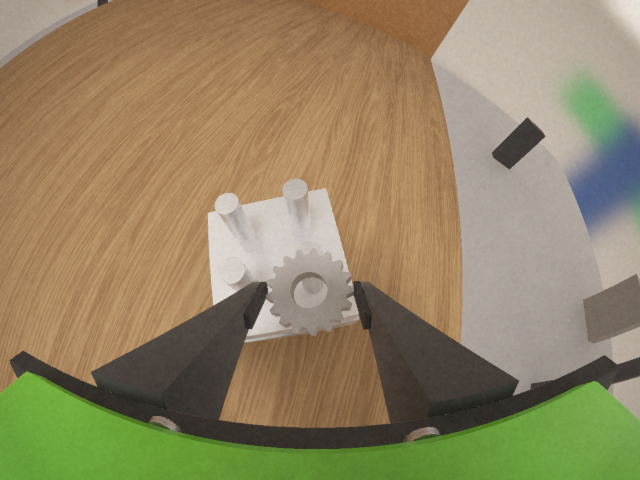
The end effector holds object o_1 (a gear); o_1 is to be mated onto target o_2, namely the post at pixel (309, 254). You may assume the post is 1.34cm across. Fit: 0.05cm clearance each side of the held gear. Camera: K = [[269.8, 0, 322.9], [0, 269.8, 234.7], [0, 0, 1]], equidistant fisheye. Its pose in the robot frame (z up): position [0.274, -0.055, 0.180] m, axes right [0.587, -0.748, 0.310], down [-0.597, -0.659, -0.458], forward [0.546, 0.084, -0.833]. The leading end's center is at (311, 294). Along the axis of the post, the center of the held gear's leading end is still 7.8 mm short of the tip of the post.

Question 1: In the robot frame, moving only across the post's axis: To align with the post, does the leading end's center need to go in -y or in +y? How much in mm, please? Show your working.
Move right ≈ 1.7 mm, along [0.71, -0.64, 0.31]
Move away from the camera ≈ 20.5 mm, along [0.66, 0.75, 0.02]
y: 1.7 × -0.64 + 20.5 × 0.75 = 14.3 mm
Final answer: +y, 14.3 mm

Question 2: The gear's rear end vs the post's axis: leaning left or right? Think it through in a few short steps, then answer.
Leading end at (311, 294)
10 mm back along its center line: (308, 288)
If it were straight, that would be at (310, 288)
The difference has a component of 2.0 px left
At about 2.65 px/mm, that's 2.0 / 2.65 = 0.8 mm
Its rear end leans asin(0.8 / 10) = 5° that way, so its leading end points right
Final answer: Left

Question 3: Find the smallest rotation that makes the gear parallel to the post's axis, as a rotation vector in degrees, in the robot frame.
[4, 2, 1]

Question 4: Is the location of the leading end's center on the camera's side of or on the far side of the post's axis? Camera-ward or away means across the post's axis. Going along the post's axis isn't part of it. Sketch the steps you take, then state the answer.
Leading end at (311, 294), post at (309, 254)
Gap along the axis ≈ 7.8 mm
Pushed straight on, it lands at (311, 297)
Its miss has a component of 43.4 px towards the camera
Scale that way ≈ 2.12 px/mm
Offset = 43.4 / 2.12 = 20.5 mm
Final answer: Camera's side

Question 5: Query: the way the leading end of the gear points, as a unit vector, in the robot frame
[0.28, -0.26, -0.92]

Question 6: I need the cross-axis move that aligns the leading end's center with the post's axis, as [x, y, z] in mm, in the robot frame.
[14.8, 14.2, 0.9]
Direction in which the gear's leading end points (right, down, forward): [0.08, 0.43, 0.90]
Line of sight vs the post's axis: 21°
